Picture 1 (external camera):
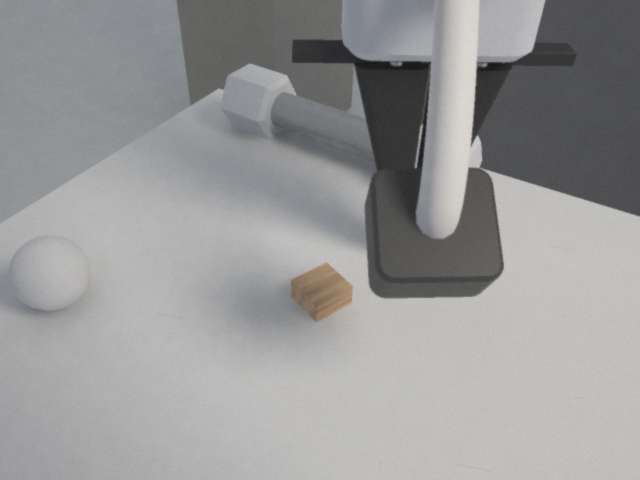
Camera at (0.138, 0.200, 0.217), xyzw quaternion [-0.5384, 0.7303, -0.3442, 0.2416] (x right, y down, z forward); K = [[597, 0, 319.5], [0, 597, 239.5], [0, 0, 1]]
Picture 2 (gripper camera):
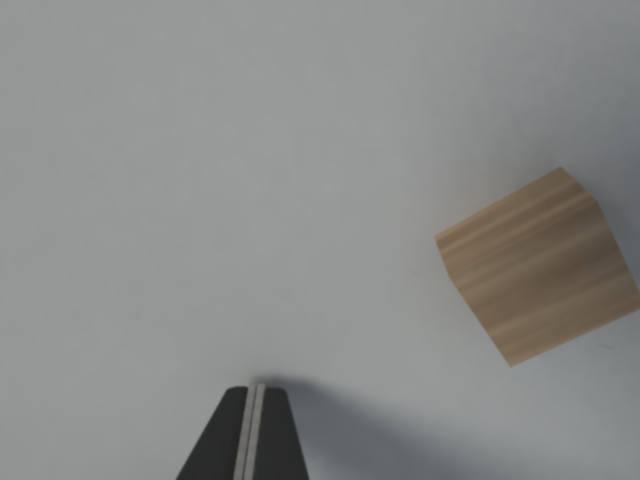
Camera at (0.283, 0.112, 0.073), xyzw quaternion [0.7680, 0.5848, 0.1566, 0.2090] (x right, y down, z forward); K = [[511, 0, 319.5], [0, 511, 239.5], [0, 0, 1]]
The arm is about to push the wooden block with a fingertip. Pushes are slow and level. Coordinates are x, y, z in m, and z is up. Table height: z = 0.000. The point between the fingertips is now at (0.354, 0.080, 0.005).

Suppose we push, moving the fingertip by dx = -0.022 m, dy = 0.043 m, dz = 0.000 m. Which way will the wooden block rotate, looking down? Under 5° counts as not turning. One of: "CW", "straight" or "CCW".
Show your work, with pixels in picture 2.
The push goes from (258, 403) to (466, 258).
In picture 2, it goes mostly right.
The center of mass is at (534, 269). Projected to the push's height, it's at (531, 264).
The push's line passes above the center of mass.
Pushing right, above the center of mass, turns it clockwise.
Answer: CW

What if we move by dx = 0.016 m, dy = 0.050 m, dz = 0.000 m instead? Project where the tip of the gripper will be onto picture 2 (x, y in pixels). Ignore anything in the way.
(530, 410)
